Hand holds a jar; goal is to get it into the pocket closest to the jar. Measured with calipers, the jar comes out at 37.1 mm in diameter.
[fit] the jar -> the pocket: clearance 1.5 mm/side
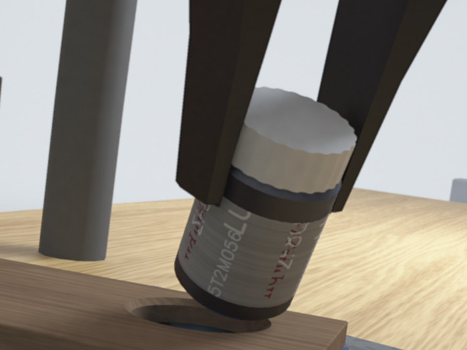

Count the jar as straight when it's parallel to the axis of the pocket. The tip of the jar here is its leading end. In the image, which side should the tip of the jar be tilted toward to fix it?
Right
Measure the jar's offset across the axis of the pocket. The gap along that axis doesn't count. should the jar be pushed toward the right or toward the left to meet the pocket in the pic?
toward the left
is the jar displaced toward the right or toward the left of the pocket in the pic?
toward the right
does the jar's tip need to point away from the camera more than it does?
no
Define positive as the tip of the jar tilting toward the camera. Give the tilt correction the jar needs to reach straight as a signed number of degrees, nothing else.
26
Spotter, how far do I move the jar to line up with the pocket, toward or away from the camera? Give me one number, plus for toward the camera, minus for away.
+3.6 mm
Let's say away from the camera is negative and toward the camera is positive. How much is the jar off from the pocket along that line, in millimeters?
-3.6 mm
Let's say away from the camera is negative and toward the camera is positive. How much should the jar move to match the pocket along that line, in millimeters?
+3.6 mm
